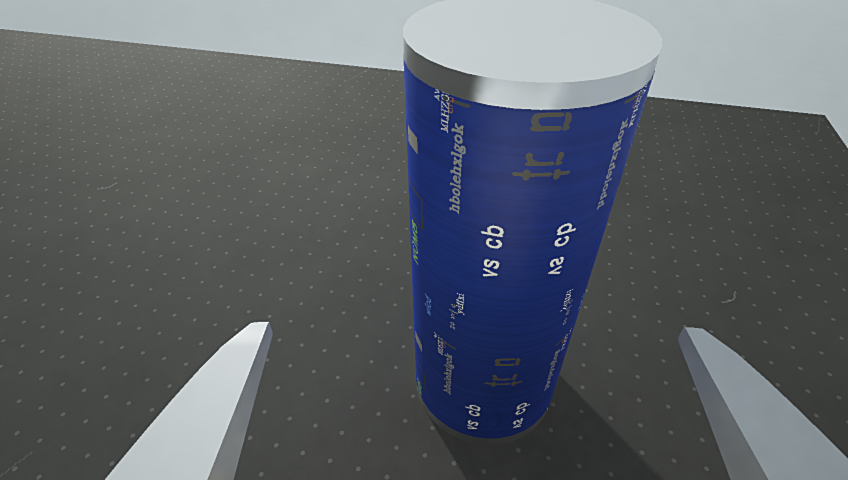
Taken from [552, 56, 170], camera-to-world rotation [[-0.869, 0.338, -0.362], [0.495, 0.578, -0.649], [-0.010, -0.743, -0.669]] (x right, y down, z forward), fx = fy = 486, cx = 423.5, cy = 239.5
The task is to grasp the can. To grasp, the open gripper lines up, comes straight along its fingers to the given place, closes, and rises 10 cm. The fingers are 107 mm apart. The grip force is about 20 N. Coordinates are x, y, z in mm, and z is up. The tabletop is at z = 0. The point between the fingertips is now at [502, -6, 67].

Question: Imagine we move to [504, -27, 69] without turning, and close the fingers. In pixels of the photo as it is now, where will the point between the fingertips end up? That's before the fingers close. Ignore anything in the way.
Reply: [427, 276]

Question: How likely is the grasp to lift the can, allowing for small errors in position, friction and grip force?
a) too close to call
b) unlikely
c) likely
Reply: a

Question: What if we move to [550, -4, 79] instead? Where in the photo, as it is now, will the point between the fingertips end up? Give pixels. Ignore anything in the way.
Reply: [288, 392]

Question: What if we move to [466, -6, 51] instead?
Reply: [567, 314]

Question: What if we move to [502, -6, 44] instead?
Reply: [469, 379]

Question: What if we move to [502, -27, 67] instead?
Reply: [433, 279]
